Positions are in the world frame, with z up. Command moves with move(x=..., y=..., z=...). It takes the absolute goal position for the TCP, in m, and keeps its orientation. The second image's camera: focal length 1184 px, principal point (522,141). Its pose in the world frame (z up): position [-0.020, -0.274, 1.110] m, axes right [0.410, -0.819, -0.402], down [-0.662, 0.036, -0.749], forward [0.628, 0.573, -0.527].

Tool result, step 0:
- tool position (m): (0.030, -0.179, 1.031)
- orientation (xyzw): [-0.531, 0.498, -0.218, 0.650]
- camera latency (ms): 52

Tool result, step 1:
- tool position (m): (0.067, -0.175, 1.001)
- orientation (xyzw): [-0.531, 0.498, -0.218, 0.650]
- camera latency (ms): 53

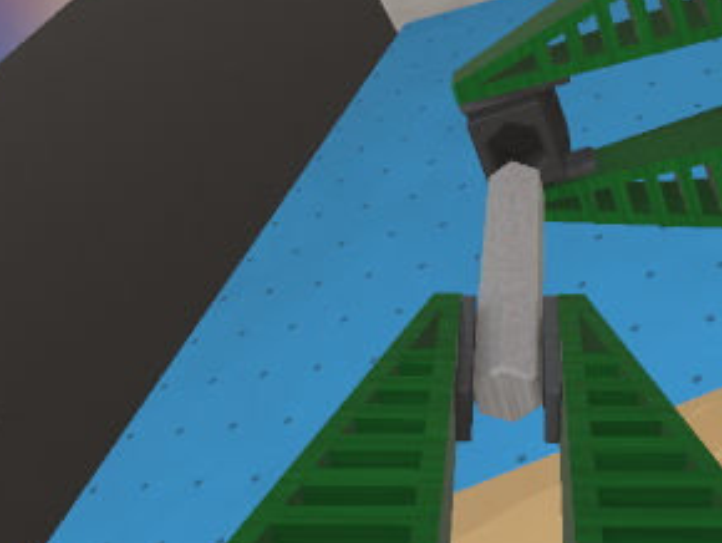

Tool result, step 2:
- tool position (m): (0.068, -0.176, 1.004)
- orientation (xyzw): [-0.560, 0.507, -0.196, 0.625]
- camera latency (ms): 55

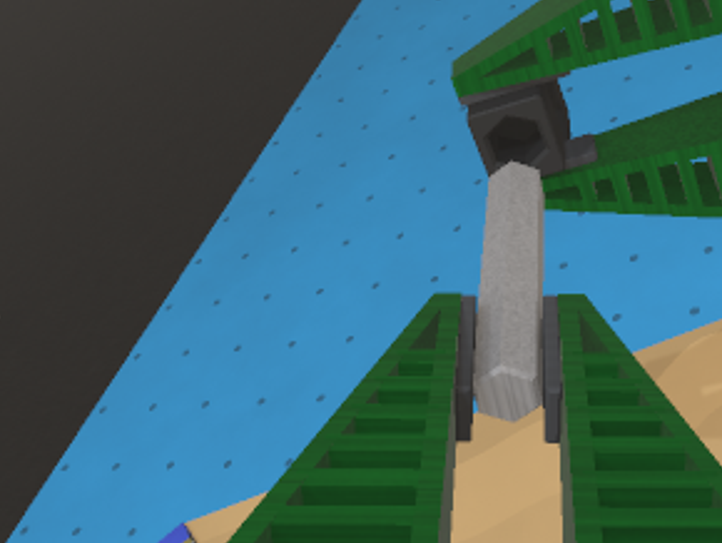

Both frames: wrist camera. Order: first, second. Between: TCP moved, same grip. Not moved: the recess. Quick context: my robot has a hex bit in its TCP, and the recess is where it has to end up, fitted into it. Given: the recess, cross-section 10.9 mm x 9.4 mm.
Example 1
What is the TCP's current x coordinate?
0.068 m
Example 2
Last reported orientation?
[-0.560, 0.507, -0.196, 0.625]
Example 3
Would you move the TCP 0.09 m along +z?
move(x=0.068, y=-0.176, z=1.094)
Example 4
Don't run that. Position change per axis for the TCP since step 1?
(0.001, -0.001, 0.003)
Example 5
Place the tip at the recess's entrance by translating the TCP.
move(x=0.081, y=-0.168, z=1.002)
